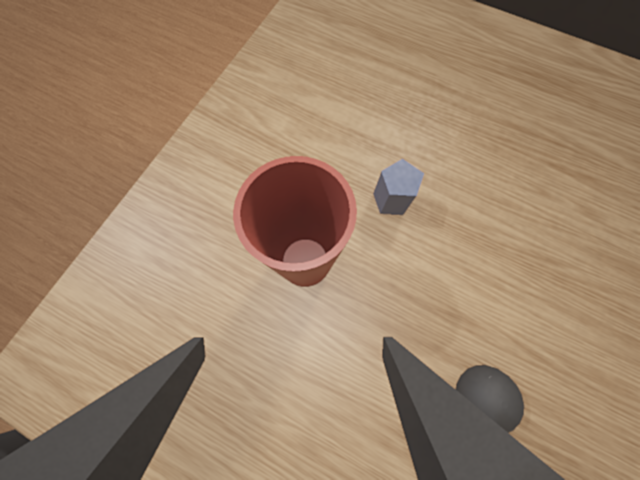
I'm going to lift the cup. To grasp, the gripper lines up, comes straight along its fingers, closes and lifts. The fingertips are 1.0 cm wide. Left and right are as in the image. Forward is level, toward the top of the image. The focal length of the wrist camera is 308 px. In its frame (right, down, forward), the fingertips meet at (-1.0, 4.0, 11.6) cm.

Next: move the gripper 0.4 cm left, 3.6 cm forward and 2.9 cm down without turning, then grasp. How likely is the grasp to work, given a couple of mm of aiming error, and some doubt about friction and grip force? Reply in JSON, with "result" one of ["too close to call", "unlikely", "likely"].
{"result": "unlikely"}

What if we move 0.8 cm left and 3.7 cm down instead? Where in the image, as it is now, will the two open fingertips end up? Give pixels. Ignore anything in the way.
(215, 344) and (351, 343)

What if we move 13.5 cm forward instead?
(234, 65) and (366, 65)

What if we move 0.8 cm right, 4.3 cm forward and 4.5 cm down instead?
(256, 262) and (376, 262)

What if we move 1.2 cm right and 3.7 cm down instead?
(255, 344) and (392, 344)

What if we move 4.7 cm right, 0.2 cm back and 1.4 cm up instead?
(329, 354) and (530, 353)

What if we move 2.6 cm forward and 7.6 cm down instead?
(252, 299) and (356, 299)

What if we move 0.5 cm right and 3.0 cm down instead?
(238, 344) and (380, 344)

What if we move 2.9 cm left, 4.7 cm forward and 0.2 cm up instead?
(145, 226) and (306, 226)
